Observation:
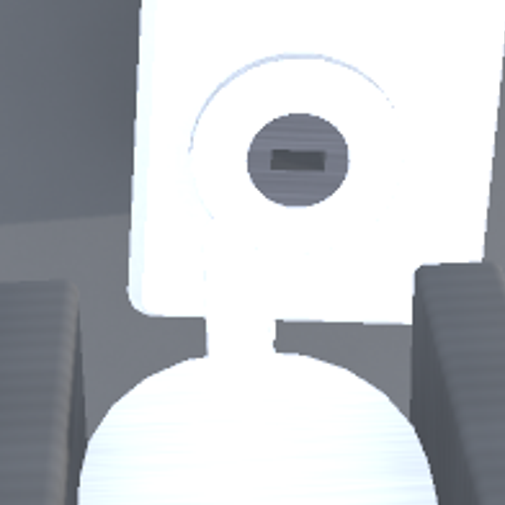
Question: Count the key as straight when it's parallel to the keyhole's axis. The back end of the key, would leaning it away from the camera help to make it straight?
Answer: No

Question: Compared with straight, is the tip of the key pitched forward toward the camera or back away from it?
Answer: The tip is pitched forward toward the camera.

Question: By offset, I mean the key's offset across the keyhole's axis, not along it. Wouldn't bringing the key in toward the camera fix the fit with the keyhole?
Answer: No

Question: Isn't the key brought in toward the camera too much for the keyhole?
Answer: Yes

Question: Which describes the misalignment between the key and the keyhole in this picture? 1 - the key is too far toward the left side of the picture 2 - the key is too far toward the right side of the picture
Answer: 1
